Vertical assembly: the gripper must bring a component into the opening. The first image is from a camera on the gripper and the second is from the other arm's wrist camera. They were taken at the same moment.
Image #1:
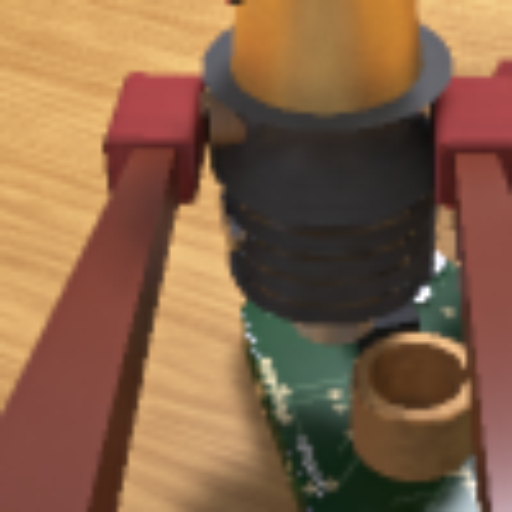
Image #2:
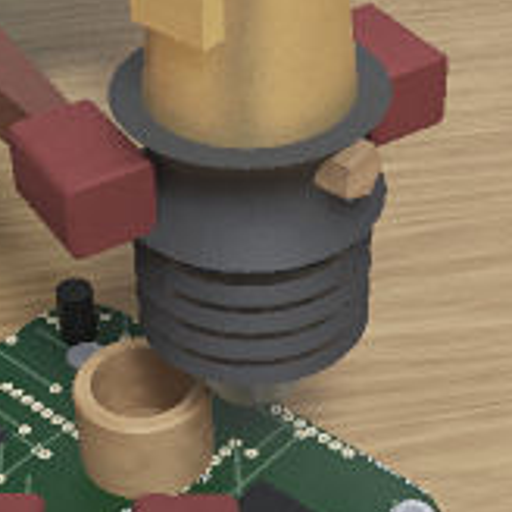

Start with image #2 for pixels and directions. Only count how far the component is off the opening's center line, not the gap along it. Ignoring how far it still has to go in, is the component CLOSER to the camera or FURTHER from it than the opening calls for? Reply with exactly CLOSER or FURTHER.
CLOSER

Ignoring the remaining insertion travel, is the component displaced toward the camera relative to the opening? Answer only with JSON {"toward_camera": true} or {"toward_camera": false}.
{"toward_camera": true}
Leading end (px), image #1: [333, 317]
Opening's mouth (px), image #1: [417, 374]
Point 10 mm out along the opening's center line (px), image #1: [419, 319]
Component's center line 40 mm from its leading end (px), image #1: [327, 63]
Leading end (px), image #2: [254, 375]
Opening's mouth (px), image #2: [141, 381]
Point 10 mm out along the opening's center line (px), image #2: [135, 319]
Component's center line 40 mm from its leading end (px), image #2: [249, 90]
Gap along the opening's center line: 2 mm
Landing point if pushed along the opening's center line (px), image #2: [254, 389]
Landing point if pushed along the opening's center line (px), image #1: [334, 329]

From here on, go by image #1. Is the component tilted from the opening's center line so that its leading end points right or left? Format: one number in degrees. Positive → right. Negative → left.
0
